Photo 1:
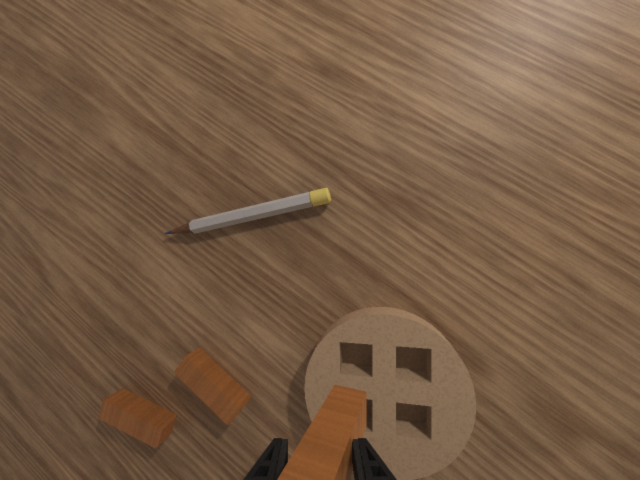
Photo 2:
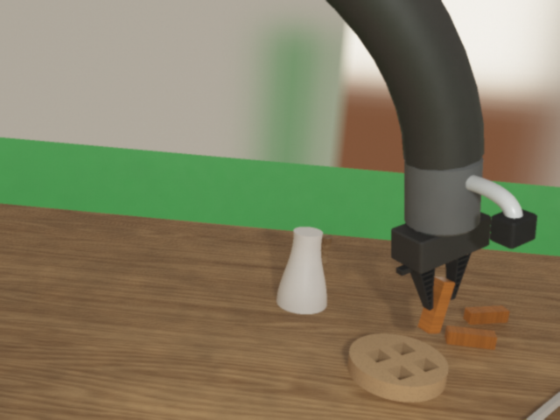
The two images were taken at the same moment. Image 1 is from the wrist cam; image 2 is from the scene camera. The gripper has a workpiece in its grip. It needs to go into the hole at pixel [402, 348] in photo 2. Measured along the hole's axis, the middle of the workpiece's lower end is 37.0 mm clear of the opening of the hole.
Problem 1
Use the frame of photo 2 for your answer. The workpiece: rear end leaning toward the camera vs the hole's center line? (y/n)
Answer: no
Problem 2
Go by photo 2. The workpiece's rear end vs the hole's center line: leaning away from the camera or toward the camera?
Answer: away
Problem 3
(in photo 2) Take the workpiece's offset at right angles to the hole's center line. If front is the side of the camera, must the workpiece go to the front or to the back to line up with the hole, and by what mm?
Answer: To the back, 19.9 mm.
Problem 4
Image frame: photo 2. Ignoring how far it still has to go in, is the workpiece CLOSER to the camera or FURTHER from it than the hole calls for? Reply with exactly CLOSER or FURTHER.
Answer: CLOSER
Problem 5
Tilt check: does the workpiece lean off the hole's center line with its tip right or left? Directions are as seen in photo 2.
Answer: left
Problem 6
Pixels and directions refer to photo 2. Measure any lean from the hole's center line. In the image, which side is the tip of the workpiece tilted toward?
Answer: Left
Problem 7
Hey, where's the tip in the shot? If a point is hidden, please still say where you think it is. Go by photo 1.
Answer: (350, 403)
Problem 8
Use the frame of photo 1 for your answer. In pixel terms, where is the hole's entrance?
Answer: (356, 414)
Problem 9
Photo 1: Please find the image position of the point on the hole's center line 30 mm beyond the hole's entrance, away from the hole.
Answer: (353, 453)
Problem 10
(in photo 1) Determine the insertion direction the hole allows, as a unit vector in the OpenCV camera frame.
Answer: [0.19, -0.01, 0.98]
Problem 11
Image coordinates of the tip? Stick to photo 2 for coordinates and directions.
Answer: (428, 330)
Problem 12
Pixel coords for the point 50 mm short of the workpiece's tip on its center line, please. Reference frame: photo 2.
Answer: (442, 284)
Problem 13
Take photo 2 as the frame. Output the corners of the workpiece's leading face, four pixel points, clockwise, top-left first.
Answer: (418, 327), (428, 327), (438, 333), (428, 333)
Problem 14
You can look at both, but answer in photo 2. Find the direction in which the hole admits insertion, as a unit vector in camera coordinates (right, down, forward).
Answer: [-0.07, 0.95, 0.30]
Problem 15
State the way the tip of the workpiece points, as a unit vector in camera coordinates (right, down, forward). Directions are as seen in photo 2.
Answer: [-0.23, 0.95, 0.18]
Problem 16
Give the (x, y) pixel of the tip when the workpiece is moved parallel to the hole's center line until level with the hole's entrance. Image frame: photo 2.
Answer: (423, 362)
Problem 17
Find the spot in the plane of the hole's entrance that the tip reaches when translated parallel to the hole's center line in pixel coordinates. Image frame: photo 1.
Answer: (354, 365)
